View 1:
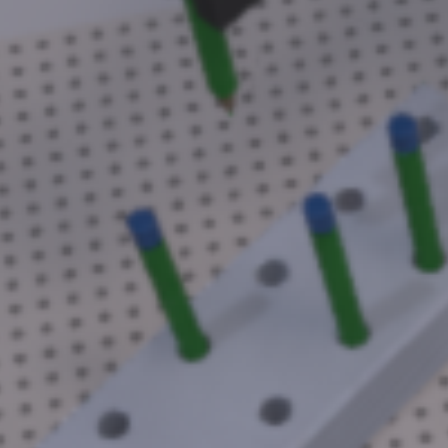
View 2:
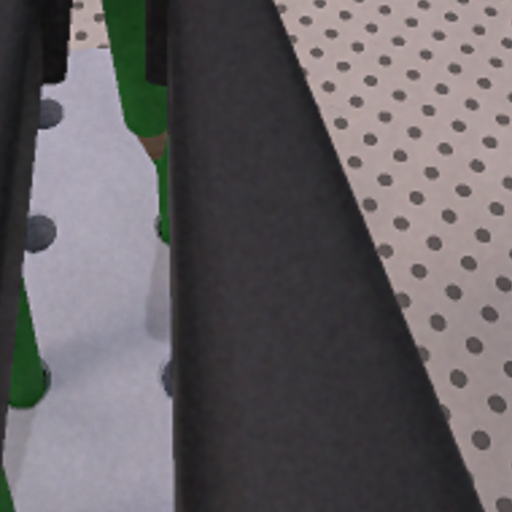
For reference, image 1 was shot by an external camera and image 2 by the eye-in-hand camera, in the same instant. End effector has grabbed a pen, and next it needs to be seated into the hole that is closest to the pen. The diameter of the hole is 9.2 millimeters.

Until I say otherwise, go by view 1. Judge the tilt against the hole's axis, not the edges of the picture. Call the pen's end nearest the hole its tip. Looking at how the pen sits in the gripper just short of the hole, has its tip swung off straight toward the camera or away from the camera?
Its tip has swung 3° away from the camera.
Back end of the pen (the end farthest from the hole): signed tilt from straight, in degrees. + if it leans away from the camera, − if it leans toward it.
-3°
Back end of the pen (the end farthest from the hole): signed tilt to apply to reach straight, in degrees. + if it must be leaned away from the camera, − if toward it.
3°
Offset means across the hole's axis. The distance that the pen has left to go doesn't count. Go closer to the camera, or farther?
Farther.
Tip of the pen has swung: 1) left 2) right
1
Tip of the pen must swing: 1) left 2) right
2
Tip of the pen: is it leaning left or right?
Left.
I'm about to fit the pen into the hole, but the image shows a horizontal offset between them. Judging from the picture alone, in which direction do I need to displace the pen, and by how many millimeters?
Left, 3 mm.
